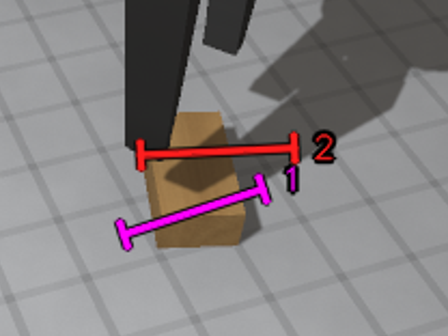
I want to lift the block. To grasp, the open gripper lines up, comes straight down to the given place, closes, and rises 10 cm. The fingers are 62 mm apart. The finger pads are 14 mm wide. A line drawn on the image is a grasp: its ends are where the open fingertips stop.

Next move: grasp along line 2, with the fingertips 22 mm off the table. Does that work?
No.
